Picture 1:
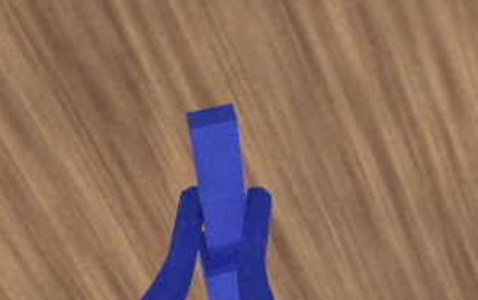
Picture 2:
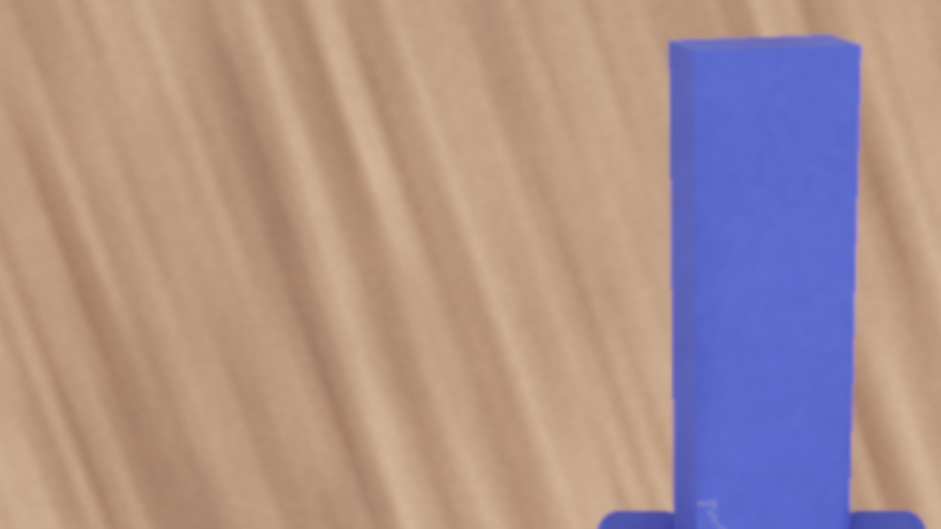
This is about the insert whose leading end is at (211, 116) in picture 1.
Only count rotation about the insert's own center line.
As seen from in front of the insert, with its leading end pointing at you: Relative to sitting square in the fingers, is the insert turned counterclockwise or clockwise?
Counterclockwise
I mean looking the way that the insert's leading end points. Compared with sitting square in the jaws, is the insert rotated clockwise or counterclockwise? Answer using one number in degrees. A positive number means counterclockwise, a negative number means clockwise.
-19
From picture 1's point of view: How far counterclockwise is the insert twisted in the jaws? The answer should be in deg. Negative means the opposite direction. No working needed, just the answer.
19
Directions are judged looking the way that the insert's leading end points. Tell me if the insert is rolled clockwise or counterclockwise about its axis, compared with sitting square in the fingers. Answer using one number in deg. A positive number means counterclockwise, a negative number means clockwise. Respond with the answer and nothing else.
-19
